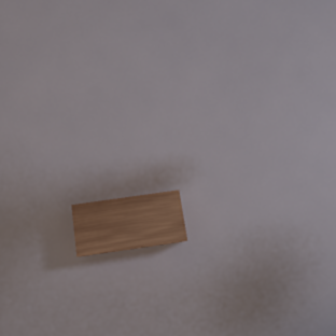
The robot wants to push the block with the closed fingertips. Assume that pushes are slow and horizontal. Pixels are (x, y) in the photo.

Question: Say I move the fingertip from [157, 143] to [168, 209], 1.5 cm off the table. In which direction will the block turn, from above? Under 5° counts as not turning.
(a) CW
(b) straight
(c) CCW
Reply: a
